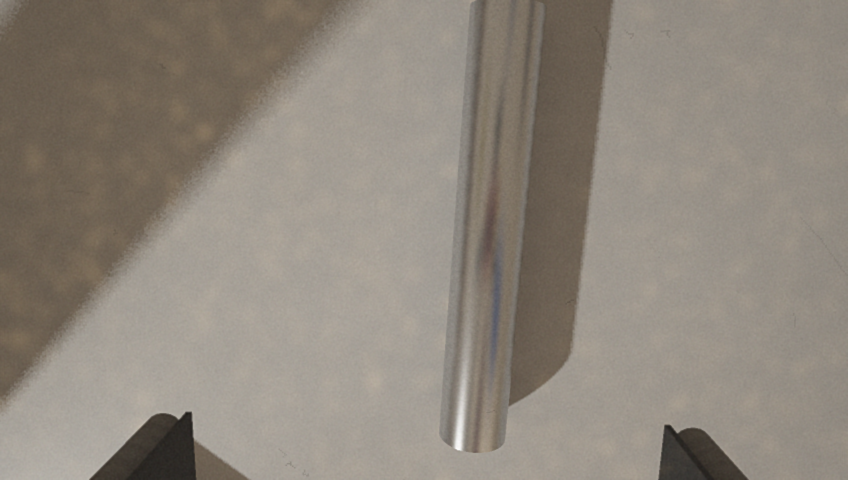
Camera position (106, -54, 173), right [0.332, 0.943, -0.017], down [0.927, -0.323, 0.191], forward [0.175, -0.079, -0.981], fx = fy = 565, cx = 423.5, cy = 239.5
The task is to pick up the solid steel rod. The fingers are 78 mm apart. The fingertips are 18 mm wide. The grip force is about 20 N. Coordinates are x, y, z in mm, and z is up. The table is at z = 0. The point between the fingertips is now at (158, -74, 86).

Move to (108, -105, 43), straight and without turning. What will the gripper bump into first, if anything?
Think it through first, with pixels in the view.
Path of the gripper's tip: (425, 465) to (230, 215)
Height above the table: 86 mm to 43 mm
Nothing is in the way.
Answer: Nothing
